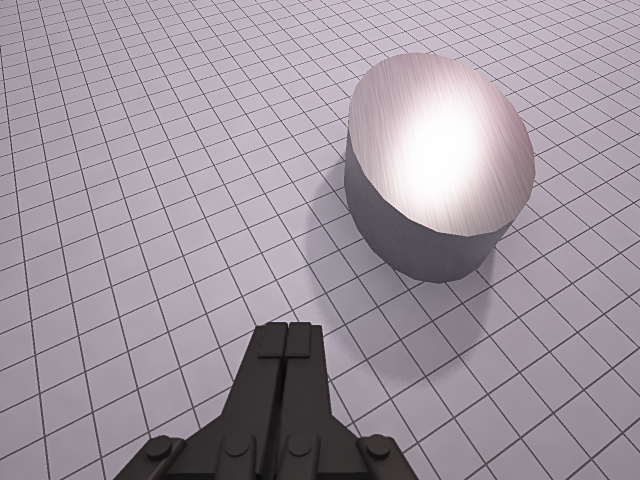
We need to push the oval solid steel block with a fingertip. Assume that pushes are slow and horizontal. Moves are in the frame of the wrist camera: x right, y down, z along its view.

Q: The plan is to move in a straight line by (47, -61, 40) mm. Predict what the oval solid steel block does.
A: It slides along with almost no turn.
